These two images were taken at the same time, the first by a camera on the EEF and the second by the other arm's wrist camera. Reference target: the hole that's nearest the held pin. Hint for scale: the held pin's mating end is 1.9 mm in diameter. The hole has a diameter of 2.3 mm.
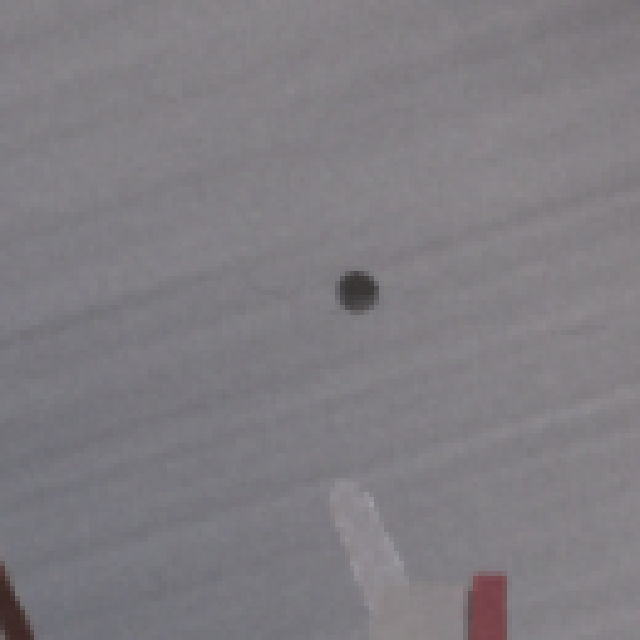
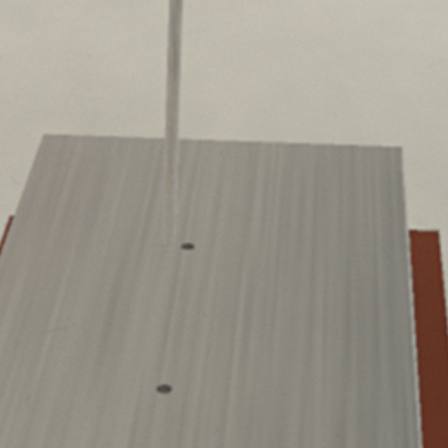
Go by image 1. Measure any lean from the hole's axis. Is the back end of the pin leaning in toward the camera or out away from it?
toward

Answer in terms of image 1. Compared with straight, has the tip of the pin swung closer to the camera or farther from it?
farther
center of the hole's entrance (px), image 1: x=357, y=292
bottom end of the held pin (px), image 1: x=339, y=480
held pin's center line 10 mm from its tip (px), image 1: x=373, y=559
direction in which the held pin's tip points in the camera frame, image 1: [-0.20, -0.38, 0.90]
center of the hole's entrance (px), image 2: x=164, y=389
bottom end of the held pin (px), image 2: x=167, y=252
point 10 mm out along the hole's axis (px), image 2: x=164, y=330
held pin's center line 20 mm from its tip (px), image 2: x=172, y=113
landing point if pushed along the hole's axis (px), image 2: x=167, y=389
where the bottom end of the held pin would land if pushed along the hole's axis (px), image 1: x=361, y=300
